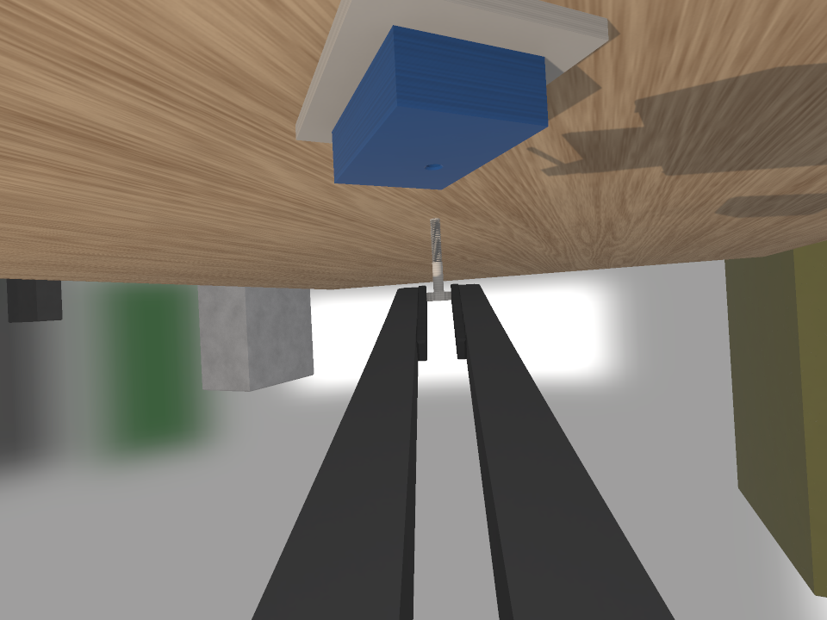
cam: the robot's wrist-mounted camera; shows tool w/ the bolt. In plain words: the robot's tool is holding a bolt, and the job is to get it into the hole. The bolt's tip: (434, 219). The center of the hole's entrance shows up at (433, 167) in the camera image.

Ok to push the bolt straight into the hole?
Yes. It's lined up and straight, so guide it straight in.
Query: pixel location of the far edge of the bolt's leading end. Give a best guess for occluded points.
(435, 220)
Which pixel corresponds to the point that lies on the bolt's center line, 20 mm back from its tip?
(438, 289)
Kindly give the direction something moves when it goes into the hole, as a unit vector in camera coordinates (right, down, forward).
[-0.05, -1.00, 0.01]
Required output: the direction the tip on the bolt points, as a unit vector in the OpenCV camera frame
[-0.05, -1.00, 0.01]
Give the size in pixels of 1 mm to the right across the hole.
3.5
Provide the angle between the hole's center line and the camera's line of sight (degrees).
72.5°
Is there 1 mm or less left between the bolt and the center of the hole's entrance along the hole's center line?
no
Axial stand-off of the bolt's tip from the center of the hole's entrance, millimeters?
14.7 mm
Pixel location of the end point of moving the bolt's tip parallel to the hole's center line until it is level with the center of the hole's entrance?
(432, 167)
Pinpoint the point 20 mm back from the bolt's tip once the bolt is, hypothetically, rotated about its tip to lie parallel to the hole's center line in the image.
(438, 289)
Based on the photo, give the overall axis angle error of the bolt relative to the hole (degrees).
0.2°
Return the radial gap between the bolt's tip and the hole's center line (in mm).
0.5 mm
